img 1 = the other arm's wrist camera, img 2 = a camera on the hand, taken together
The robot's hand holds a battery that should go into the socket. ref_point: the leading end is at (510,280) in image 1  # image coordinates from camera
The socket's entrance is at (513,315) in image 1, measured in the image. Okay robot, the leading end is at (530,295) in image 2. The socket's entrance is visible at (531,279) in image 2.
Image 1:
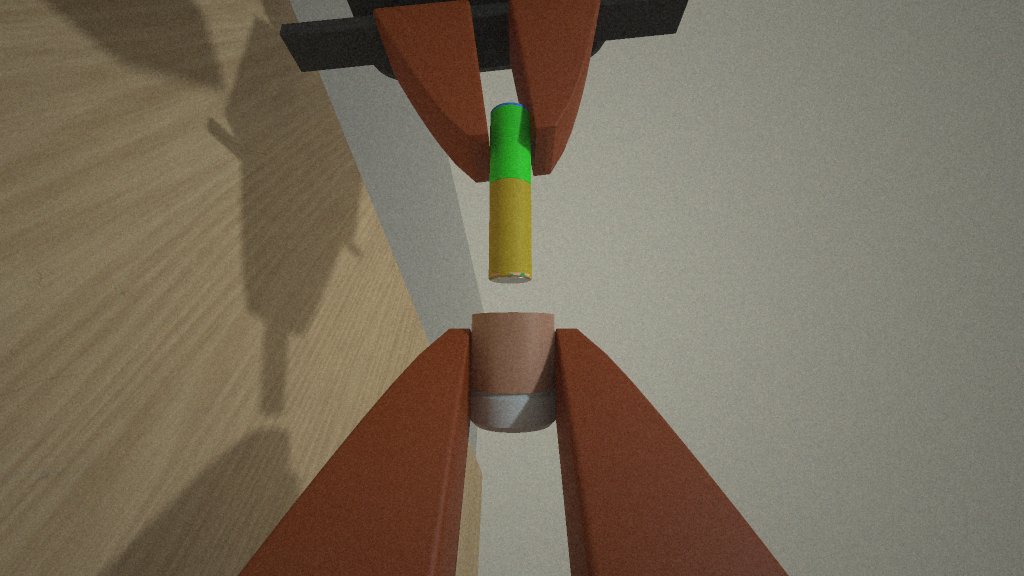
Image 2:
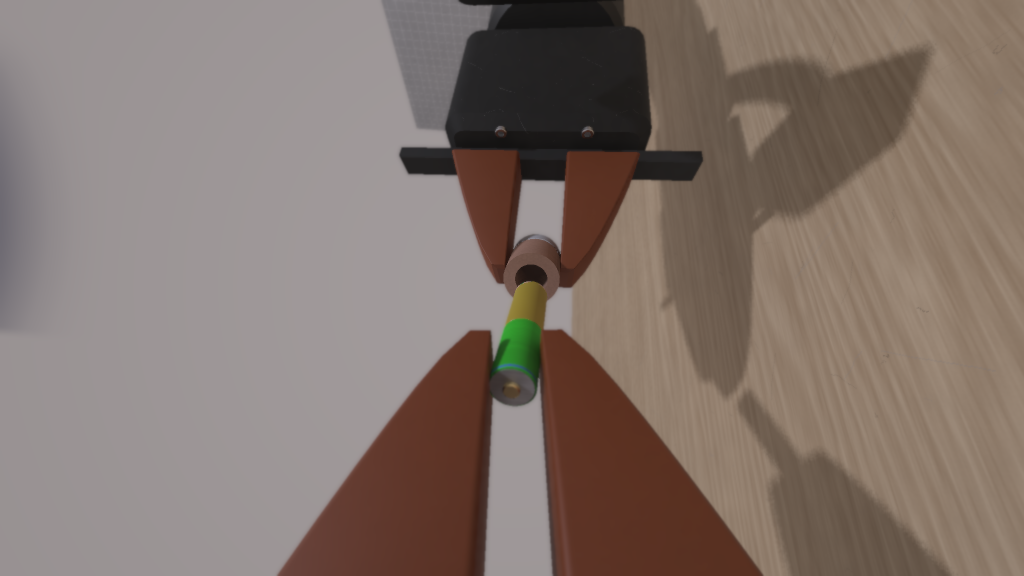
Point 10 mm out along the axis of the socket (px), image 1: (513,273)
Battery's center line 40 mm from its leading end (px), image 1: (510,128)
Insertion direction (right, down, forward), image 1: [0.00, 0.99, -0.15]
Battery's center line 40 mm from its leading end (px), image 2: (514,375)
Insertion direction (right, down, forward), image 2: [0.13, -0.41, 0.90]
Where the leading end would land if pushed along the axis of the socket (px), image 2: (533,285)
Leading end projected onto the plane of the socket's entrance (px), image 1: (510,315)
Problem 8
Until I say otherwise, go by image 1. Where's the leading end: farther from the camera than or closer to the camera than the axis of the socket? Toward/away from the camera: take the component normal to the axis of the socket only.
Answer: Farther
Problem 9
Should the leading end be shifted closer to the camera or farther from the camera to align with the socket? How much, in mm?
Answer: Closer, 2.0 mm
